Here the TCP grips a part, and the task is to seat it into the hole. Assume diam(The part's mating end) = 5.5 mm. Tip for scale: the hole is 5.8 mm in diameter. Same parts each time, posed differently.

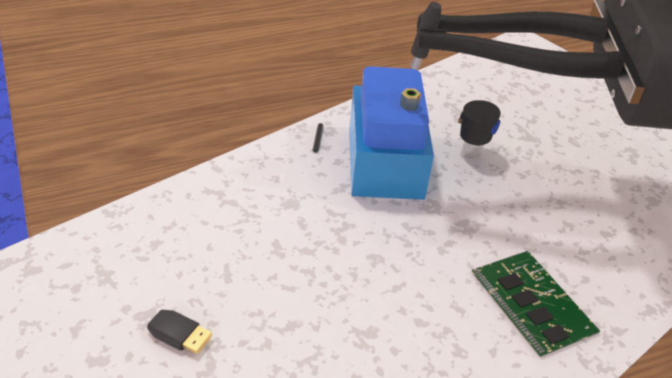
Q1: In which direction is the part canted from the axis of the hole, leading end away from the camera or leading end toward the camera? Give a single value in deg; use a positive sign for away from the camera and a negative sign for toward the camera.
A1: 3.9
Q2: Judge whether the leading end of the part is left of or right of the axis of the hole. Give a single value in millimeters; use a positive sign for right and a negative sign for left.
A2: -0.9
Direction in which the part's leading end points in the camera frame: [-0.20, 0.67, 0.71]

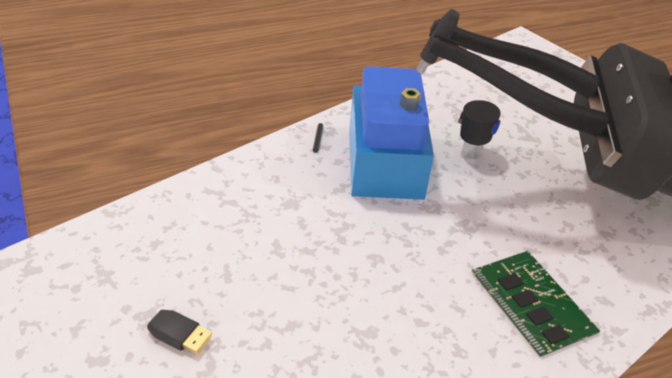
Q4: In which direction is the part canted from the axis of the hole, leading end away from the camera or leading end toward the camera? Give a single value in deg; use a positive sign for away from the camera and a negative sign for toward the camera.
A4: 1.0
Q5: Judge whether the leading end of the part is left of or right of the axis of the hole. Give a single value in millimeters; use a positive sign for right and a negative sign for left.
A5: 2.9
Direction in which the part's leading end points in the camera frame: [-0.37, 0.65, 0.66]

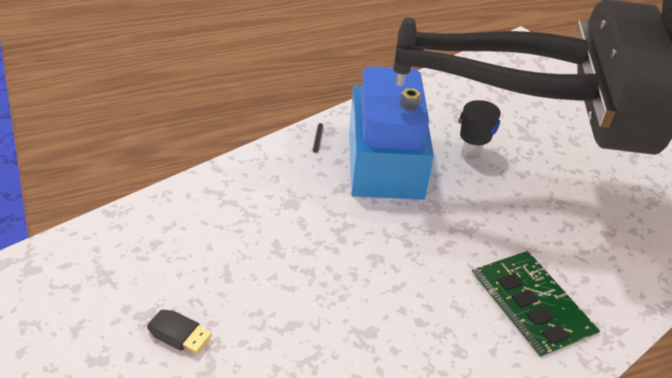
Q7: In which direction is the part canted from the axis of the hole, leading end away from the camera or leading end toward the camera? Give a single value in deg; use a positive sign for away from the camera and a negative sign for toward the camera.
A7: 2.1
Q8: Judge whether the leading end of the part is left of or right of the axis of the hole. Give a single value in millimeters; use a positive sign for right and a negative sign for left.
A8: -8.2
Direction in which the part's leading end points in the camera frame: [-0.07, 0.72, 0.69]

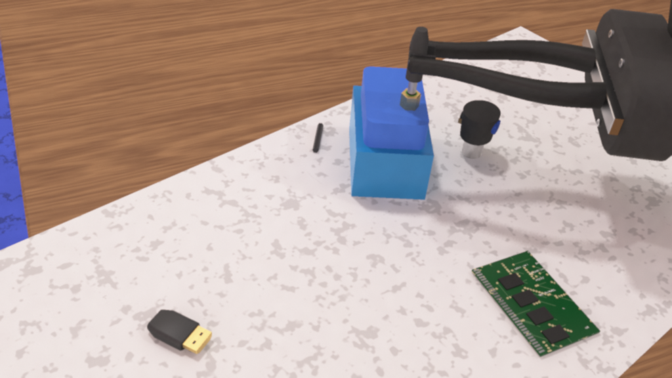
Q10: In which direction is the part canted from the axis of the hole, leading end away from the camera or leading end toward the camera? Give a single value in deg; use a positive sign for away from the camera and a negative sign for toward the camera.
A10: 0.0
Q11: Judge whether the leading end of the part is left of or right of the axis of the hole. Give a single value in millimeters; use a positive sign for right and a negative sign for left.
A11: 0.0
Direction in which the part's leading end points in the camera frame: [-0.07, 0.75, 0.66]

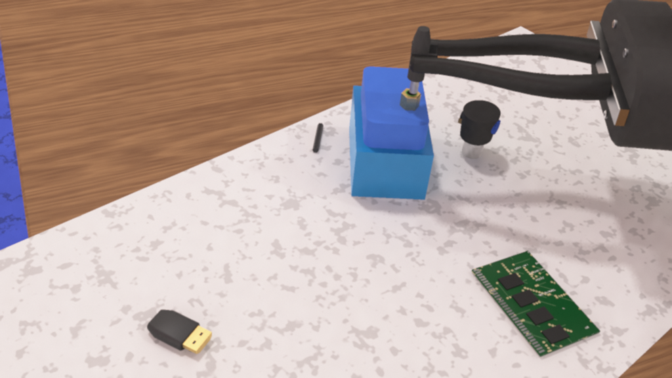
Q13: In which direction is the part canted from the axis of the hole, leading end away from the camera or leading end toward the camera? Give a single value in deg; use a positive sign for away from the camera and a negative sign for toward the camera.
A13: 0.0
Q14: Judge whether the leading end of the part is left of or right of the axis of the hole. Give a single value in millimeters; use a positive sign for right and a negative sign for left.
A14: 1.1
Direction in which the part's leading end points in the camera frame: [-0.07, 0.75, 0.66]

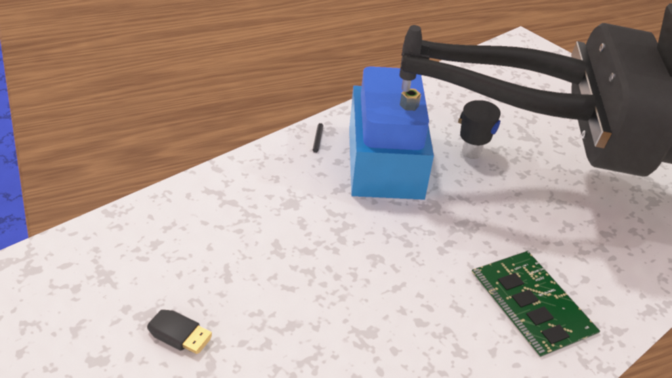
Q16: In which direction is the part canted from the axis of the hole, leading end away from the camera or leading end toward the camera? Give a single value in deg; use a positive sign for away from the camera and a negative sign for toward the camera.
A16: 2.8
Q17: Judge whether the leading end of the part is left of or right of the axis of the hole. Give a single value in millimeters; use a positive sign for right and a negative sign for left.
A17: -4.0
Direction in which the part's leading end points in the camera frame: [-0.06, 0.72, 0.70]

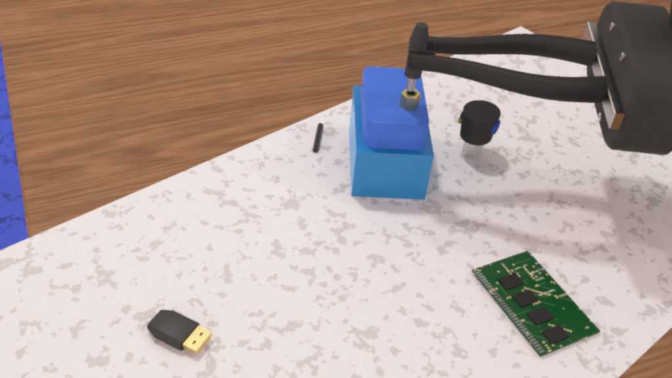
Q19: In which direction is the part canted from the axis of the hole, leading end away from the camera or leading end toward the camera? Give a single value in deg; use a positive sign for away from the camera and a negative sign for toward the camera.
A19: -1.7
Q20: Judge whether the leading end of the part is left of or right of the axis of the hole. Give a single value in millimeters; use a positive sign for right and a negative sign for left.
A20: -1.3
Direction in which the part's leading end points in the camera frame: [-0.10, 0.76, 0.64]

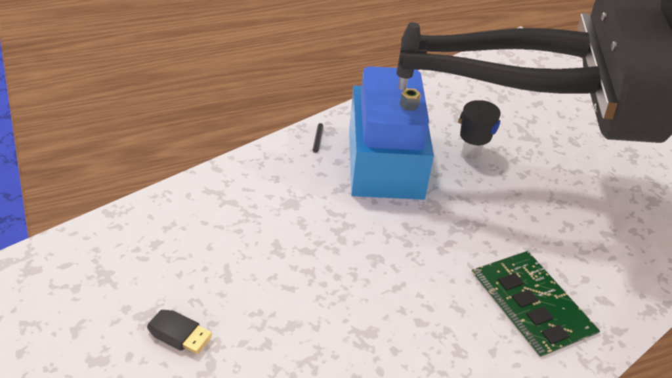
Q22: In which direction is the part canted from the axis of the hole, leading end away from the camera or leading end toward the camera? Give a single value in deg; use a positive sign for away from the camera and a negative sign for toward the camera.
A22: -0.8
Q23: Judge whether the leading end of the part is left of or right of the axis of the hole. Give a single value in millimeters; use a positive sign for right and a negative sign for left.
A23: -6.5
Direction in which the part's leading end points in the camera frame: [-0.11, 0.75, 0.65]
